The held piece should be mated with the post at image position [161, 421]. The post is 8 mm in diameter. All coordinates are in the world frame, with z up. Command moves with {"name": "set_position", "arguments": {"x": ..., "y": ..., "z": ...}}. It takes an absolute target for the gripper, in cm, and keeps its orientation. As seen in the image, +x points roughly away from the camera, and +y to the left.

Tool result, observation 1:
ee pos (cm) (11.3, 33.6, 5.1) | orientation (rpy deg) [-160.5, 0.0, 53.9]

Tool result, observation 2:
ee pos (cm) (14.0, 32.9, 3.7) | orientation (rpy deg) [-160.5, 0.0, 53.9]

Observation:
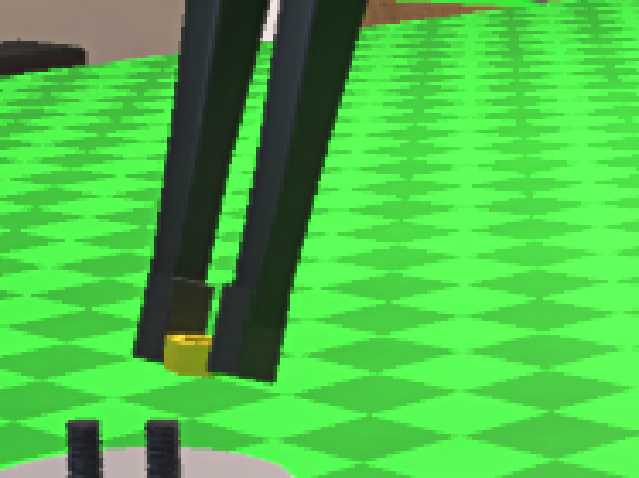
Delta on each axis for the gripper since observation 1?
(2.7, -0.7, -1.4)

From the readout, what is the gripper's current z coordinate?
3.7 cm
